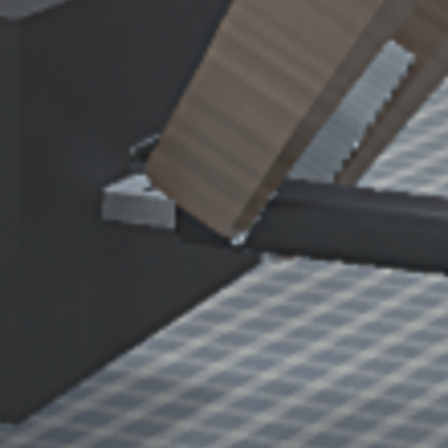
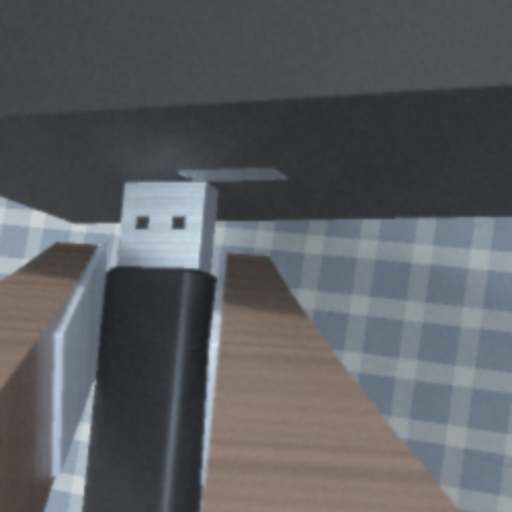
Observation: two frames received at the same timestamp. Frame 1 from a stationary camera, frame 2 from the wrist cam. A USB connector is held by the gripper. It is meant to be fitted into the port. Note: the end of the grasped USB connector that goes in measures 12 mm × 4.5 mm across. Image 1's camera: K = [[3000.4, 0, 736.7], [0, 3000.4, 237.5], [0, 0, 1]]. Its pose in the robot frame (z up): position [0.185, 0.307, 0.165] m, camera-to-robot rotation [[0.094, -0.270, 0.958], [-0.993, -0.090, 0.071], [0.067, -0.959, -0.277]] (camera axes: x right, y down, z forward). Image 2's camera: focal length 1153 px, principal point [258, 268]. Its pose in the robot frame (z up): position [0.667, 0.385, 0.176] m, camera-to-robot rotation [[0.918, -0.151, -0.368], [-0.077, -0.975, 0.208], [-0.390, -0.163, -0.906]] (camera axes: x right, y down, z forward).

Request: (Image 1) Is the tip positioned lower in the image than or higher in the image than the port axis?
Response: Lower
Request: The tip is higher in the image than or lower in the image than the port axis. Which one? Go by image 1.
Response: Lower
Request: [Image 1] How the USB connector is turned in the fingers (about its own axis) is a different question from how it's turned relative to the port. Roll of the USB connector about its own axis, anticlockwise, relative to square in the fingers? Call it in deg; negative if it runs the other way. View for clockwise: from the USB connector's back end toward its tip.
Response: +22
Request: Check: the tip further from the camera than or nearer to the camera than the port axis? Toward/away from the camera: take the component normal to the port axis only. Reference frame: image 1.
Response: Nearer
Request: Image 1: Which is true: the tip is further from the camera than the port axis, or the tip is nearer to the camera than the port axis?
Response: Nearer
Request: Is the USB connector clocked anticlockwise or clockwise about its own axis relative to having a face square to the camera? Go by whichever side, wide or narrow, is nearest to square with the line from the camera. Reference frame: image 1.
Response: Anticlockwise
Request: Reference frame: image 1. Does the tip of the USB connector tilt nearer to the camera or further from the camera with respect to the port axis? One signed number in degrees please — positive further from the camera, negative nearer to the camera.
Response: +1
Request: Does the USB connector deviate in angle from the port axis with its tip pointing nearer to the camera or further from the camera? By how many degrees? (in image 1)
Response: 1 degree further
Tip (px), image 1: [119, 196]
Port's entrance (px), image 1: [148, 158]
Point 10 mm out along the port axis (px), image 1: [210, 166]
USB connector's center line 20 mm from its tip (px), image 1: [245, 211]
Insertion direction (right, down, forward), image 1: [-0.97, -0.13, 0.22]
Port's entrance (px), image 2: [233, 174]
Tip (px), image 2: [171, 184]
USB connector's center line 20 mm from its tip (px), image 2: [157, 332]
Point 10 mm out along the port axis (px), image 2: [227, 251]
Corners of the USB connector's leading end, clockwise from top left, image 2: [124, 181], [206, 180], [219, 188], [139, 189]
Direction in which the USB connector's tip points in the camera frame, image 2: [0.08, -0.98, 0.16]
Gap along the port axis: 0 mm
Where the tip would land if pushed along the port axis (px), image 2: [171, 183]
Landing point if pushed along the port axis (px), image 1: [118, 196]
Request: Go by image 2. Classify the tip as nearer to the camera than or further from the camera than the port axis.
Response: Further
